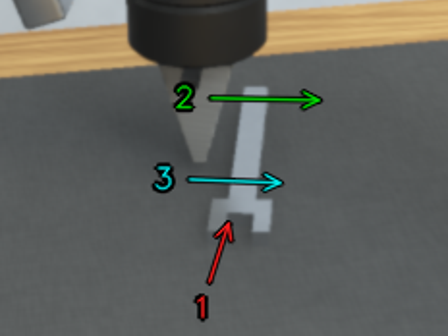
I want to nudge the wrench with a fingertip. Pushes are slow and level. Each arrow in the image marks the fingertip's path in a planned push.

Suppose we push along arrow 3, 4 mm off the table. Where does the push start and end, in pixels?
From (189, 179) to (280, 182)

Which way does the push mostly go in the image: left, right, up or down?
right

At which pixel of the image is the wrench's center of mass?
(247, 165)

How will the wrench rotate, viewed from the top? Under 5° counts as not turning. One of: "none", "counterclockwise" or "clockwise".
counterclockwise
